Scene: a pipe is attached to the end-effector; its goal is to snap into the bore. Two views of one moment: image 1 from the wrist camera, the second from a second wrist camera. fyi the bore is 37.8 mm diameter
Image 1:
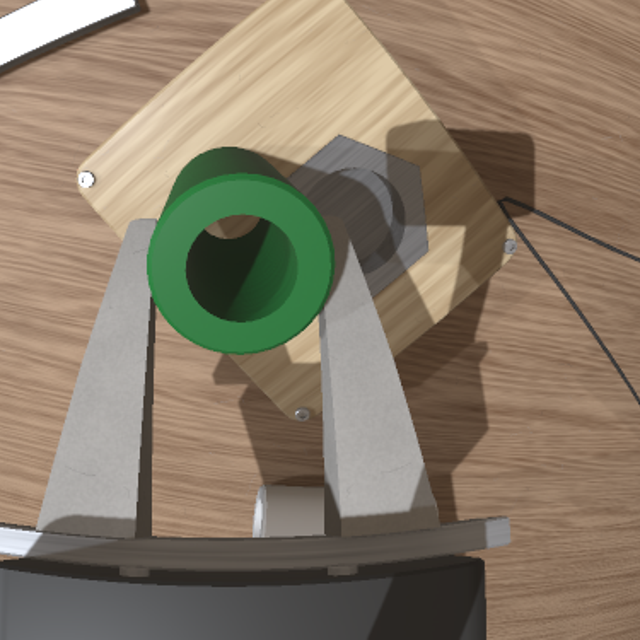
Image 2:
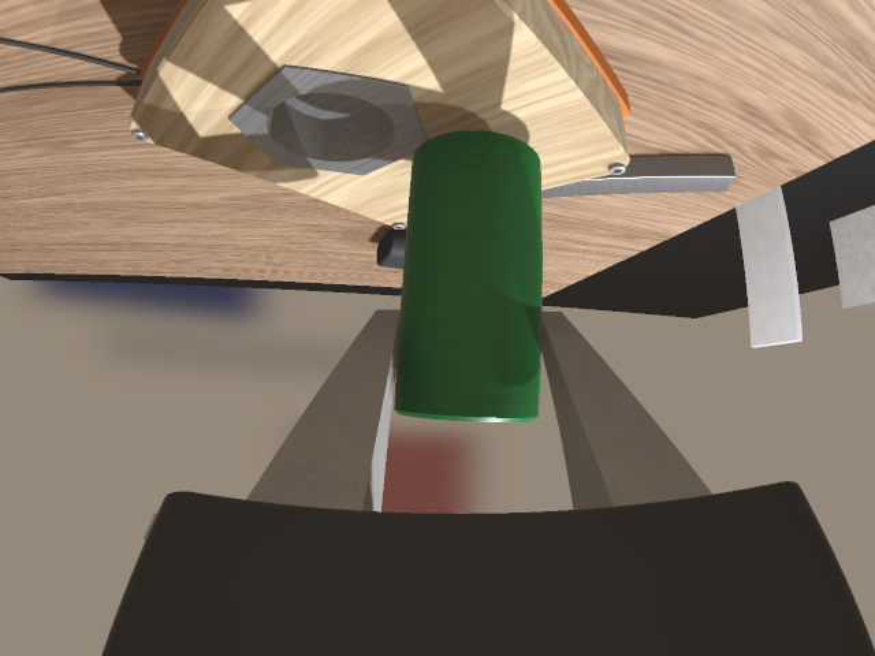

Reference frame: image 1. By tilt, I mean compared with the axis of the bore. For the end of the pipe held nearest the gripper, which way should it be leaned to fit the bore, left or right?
left

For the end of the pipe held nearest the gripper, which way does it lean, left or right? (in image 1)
right

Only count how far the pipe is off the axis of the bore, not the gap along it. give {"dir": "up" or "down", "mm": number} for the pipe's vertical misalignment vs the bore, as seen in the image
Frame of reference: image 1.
{"dir": "up", "mm": 7.0}

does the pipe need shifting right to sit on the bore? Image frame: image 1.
yes

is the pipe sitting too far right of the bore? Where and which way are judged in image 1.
no

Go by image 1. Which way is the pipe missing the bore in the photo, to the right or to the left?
It's missing it to the left.
